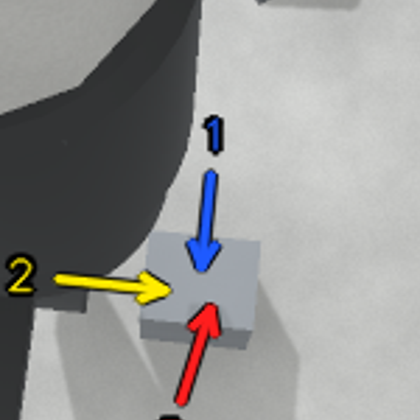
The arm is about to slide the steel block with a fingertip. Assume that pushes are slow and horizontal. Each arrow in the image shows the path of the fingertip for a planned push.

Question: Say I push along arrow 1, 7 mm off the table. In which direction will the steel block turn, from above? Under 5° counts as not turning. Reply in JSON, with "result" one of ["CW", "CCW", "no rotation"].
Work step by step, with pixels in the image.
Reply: The push goes from (211, 174) to (201, 266).
In the image, it goes mostly down.
The center of mass is at (198, 291). Projected to the push's height, it's at (197, 297).
The push's line passes through the center of mass.
Pushing down, through the center of mass, slides it with almost no turn.
Answer: {"result": "no rotation"}
